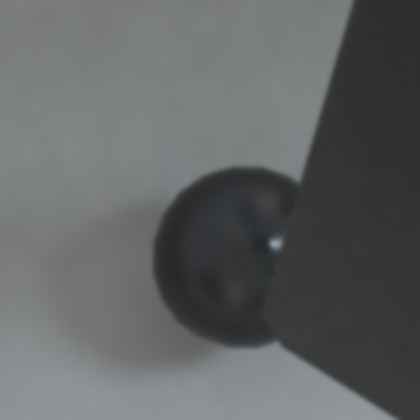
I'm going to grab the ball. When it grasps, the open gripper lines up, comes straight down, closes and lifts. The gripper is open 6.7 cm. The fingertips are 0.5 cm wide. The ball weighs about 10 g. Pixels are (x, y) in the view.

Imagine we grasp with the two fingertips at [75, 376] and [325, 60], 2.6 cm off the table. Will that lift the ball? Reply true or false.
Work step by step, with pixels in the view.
Way in: clear.
The fingers overlap it by 0.4 cm from their tips.
They meet a corner or a slope.
That's too steep for friction to hold.
Answer: false
